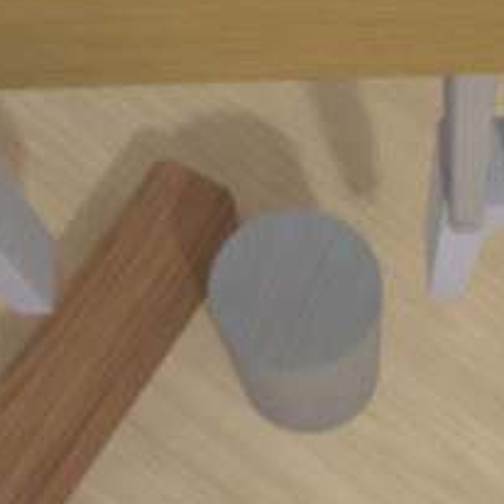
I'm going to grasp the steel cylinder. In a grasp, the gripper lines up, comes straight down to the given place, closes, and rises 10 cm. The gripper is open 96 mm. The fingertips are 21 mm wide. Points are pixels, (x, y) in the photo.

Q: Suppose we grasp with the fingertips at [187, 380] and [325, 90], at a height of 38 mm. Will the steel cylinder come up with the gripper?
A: No.
